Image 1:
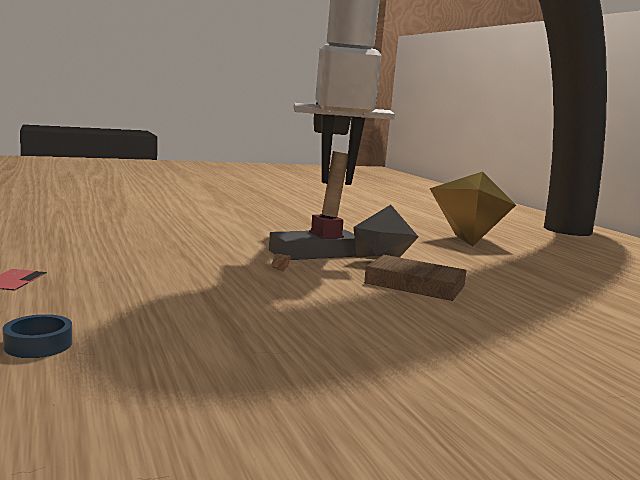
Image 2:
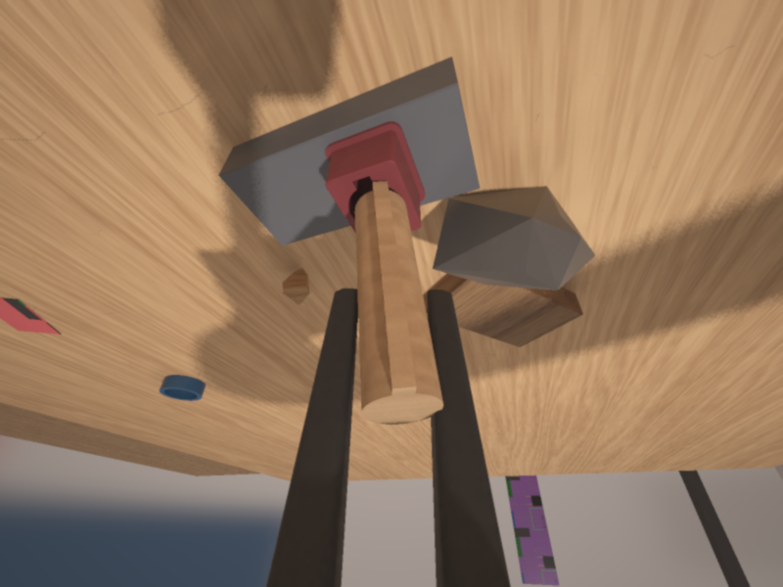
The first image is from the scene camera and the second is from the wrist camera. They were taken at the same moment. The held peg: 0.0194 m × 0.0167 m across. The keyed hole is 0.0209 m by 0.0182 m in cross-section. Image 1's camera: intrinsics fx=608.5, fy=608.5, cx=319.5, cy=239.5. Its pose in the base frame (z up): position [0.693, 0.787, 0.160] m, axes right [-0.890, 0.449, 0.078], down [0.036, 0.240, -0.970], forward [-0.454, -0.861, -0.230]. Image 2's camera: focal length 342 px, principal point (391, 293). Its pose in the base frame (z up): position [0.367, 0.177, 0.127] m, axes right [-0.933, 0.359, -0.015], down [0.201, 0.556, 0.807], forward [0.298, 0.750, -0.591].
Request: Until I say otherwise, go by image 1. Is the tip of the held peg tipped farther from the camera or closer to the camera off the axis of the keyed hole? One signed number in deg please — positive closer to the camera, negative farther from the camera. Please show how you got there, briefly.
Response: If it were straight, the held peg would be seen about 79° from end-on
It's seen about 83° from end-on
Its tail end leans 83 - 79 = 4° farther from the camera, so its tip points closer to the camera
Answer: 4
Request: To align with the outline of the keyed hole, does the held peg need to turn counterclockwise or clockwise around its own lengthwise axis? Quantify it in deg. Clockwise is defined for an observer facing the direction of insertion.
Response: 21 degrees counterclockwise
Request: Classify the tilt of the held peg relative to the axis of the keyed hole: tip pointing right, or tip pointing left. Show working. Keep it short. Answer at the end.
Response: Tip at (329, 215)
50 mm back along its center line: (338, 167)
If it were straight, that would be at (333, 166)
The difference has a component of 4.7 px right
At about 0.98 px/mm, that's 4.7 / 0.98 = 4.8 mm
Its tail end leans asin(4.8 / 50) = 6° that way, so its tip points left
Answer: Left
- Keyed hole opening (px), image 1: (327, 216)
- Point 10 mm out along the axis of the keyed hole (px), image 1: (328, 207)
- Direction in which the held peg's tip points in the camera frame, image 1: [-0.17, 0.97, 0.17]
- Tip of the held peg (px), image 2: (380, 211)
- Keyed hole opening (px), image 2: (376, 207)
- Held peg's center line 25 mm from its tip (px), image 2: (386, 267)
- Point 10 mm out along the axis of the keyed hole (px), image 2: (374, 228)
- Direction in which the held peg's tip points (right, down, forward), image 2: [-0.09, -0.77, 0.63]
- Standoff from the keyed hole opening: 2.0 mm
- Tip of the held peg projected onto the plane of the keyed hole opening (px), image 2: (381, 207)
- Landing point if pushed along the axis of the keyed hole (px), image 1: (329, 217)
